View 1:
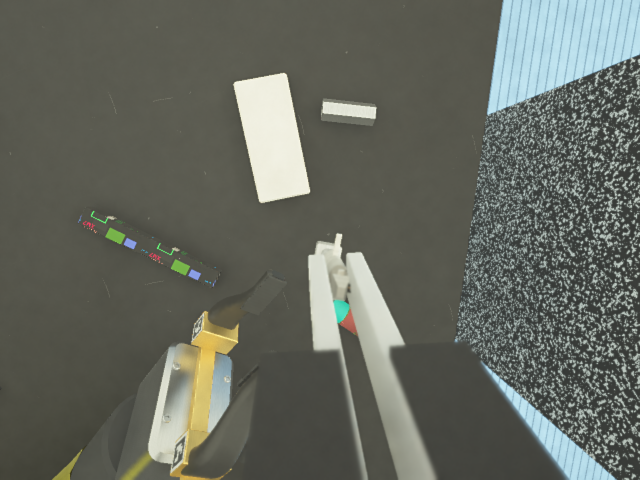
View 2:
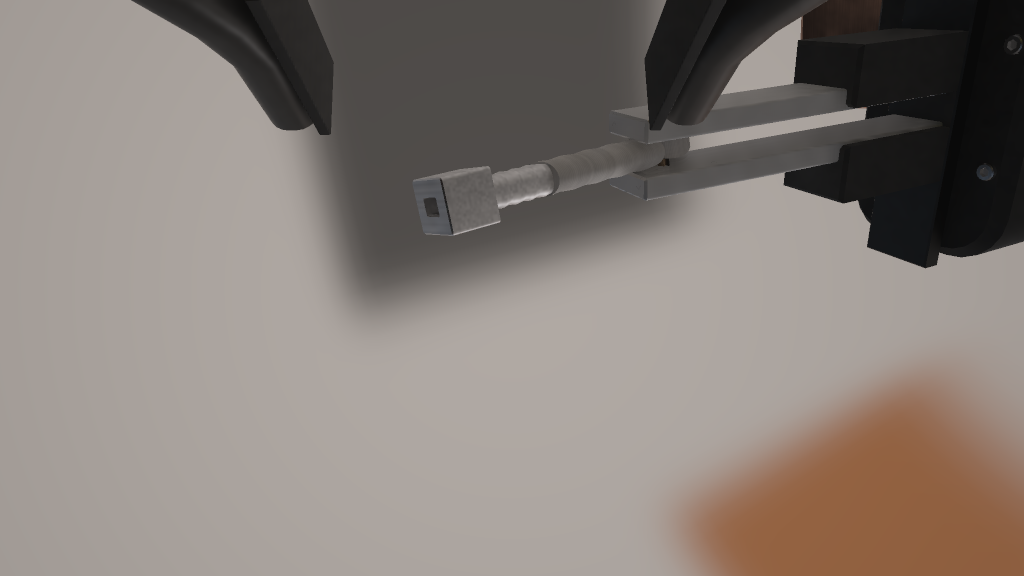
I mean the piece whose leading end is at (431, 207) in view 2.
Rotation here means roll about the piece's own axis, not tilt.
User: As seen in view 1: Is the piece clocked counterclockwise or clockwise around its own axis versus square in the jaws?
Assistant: Clockwise
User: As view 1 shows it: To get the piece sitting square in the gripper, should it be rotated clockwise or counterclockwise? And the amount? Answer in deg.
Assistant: Counterclockwise, 13 degrees
